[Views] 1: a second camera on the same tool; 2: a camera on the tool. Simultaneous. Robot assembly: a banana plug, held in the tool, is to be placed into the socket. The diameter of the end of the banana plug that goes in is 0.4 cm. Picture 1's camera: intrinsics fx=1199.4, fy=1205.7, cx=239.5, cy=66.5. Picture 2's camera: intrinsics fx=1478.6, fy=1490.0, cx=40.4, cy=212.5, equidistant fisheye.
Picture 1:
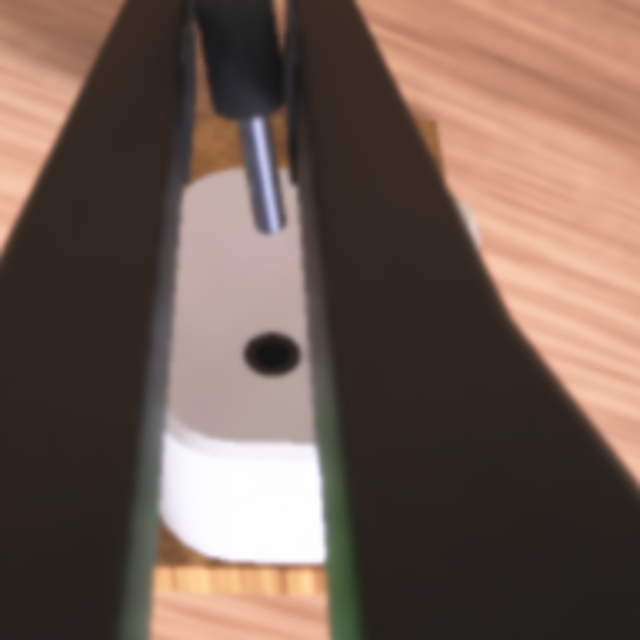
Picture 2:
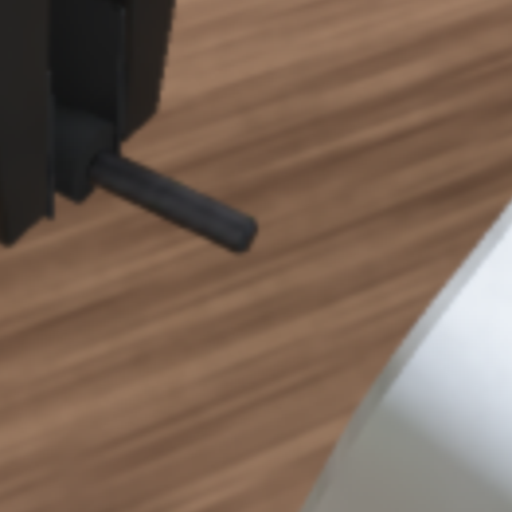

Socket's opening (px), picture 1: (272, 354)
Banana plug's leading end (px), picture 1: (271, 228)
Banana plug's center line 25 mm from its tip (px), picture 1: (240, 46)
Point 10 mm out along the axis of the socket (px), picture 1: (273, 298)
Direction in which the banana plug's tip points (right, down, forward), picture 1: [0.15, 0.87, 0.47]
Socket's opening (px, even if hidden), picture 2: (420, 341)
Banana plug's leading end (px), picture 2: (251, 239)
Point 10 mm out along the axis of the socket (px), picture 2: (336, 279)
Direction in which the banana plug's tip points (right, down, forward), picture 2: [0.84, 0.42, -0.34]
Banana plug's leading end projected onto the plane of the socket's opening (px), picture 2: (411, 357)
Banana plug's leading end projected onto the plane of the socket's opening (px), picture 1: (269, 339)

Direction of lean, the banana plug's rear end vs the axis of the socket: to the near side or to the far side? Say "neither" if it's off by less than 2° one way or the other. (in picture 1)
Far side

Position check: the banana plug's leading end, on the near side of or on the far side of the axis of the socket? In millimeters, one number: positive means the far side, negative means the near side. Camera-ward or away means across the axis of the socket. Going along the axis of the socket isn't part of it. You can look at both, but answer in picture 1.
3

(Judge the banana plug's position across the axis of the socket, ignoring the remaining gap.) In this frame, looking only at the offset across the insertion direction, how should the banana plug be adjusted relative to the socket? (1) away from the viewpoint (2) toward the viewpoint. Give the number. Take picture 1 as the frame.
2

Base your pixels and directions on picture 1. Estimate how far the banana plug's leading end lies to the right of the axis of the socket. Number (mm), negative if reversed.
0

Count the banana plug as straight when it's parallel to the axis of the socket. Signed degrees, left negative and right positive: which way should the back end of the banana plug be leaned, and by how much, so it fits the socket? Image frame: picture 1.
+9°

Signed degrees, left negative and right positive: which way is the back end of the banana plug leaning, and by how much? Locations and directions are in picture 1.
-9°

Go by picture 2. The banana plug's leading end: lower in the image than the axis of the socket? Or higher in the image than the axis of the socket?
Lower

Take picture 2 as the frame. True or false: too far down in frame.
True
